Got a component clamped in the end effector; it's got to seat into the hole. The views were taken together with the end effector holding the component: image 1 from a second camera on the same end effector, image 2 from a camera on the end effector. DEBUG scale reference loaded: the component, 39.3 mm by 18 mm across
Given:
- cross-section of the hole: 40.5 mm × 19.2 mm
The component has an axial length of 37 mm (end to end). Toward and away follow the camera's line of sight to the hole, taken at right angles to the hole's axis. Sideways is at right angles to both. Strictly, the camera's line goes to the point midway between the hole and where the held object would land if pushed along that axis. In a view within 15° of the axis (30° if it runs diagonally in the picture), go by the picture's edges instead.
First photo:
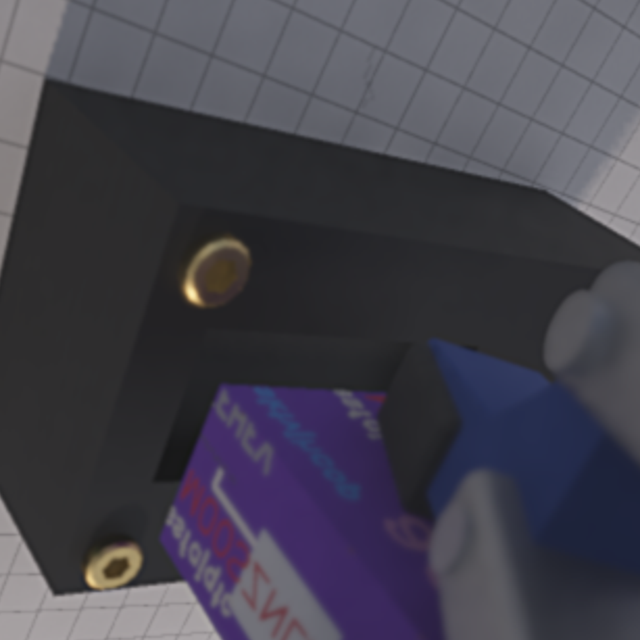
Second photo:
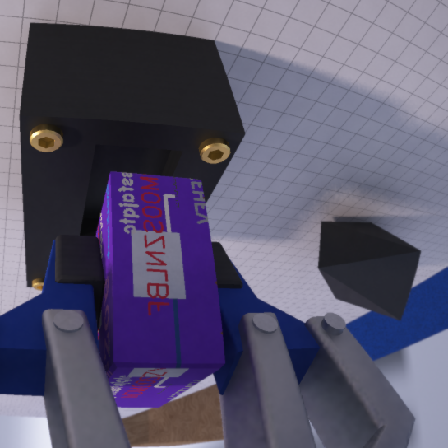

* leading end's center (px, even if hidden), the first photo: (345, 461)
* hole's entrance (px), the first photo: (324, 411)
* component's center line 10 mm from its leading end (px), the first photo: (399, 523)
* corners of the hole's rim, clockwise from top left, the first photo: (207, 328), (478, 347), (411, 472), (151, 483)
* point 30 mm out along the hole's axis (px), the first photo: (494, 583)
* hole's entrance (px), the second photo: (124, 199)
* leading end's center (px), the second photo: (136, 227)
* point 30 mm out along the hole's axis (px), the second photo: (130, 313)
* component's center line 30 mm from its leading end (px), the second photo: (142, 357)
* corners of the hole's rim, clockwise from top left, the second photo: (95, 144), (183, 151), (144, 239), (79, 236)
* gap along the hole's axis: 11 mm
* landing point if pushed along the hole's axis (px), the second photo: (133, 186)
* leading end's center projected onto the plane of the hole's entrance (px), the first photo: (288, 401)
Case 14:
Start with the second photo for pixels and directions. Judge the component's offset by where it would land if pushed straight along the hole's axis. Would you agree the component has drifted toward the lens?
Yes
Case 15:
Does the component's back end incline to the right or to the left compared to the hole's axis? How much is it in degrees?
left, 0.7°
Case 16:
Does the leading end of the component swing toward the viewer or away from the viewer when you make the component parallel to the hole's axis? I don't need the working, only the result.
toward
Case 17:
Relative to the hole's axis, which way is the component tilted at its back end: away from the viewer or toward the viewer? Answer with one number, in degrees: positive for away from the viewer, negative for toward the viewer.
-2.4
